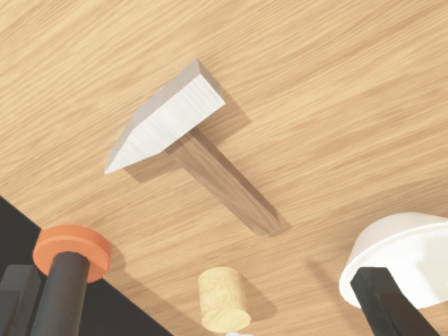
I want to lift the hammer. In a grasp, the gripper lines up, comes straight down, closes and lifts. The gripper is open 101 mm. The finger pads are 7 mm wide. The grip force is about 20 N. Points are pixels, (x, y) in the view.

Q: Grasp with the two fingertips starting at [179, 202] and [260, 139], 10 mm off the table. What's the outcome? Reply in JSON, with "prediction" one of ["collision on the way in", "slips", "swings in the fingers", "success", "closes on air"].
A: {"prediction": "swings in the fingers"}
